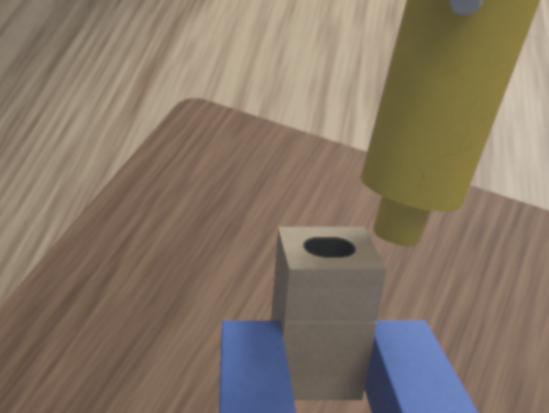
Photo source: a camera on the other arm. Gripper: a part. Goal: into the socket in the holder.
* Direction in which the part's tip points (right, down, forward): [-0.07, 0.84, 0.54]
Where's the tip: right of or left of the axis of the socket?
Right
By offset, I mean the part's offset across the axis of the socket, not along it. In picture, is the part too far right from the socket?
Yes
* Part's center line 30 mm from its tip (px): (463, 21)
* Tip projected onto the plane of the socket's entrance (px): (395, 237)
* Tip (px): (395, 234)
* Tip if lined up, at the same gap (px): (329, 243)
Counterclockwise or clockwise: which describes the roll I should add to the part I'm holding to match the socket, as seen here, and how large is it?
Counterclockwise, 30°.
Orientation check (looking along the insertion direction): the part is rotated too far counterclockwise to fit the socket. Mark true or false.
False
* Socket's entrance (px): (329, 246)
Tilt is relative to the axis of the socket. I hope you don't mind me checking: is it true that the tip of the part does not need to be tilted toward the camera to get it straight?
No
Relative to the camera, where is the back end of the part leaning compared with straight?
Toward the camera
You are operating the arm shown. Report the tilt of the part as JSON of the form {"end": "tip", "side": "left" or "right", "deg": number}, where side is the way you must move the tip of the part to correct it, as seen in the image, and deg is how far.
{"end": "tip", "side": "right", "deg": 5}
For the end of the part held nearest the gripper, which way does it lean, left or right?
right
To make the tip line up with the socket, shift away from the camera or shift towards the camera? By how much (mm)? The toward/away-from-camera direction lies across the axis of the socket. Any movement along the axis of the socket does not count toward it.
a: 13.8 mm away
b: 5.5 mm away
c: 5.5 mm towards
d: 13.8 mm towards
c
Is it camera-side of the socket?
No.
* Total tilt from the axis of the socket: 7°
